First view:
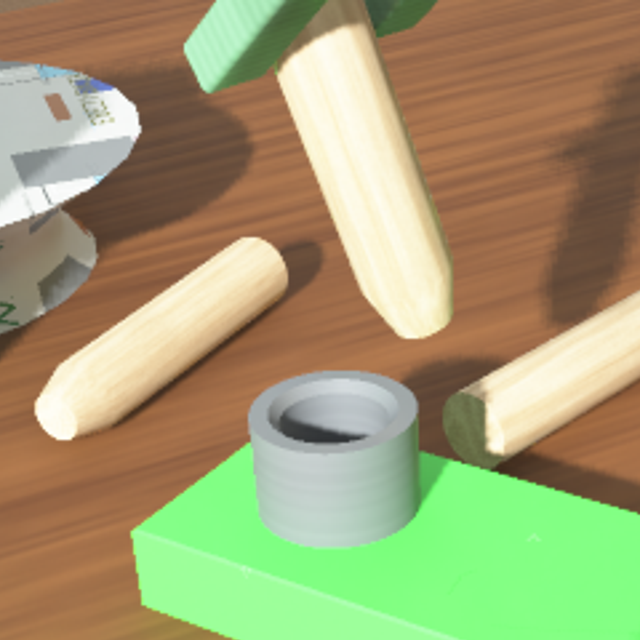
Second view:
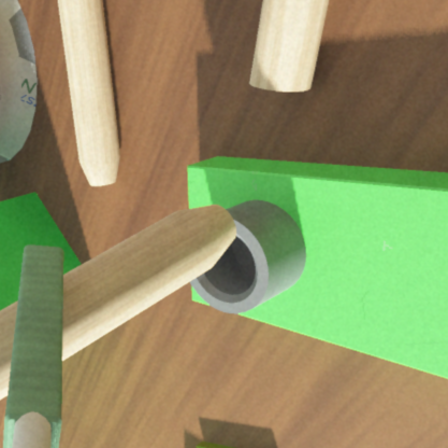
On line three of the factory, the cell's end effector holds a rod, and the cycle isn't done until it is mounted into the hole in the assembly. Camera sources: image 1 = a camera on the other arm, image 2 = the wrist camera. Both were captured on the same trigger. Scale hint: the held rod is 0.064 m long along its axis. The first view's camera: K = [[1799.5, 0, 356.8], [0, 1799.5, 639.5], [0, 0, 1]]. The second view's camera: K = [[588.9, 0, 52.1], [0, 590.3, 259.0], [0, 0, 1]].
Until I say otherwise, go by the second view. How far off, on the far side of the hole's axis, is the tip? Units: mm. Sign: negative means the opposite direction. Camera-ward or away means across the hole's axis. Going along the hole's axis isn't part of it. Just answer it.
-13.1
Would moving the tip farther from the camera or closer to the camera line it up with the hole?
farther
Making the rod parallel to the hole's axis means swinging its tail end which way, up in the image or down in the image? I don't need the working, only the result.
up
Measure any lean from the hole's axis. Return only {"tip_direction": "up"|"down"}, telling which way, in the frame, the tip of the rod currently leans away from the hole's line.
{"tip_direction": "up"}
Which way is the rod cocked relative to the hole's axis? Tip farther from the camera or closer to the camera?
closer
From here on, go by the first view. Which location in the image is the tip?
(424, 320)
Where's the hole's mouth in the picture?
(332, 410)
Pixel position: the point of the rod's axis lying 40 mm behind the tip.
(331, 69)
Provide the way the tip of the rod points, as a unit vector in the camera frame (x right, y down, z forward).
[0.33, 0.70, 0.64]
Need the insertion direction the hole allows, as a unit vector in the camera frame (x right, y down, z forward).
[0.05, 0.80, 0.59]
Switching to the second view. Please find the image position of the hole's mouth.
(222, 265)
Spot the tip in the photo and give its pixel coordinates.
(220, 223)
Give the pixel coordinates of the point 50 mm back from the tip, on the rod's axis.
(21, 341)
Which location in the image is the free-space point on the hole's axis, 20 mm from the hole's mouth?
(166, 291)
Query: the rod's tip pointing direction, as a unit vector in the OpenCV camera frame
[0.83, -0.46, 0.33]
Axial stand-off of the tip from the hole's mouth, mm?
9.7 mm
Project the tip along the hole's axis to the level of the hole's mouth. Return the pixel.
(248, 212)
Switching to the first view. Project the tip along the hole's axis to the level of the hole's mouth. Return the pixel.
(426, 380)
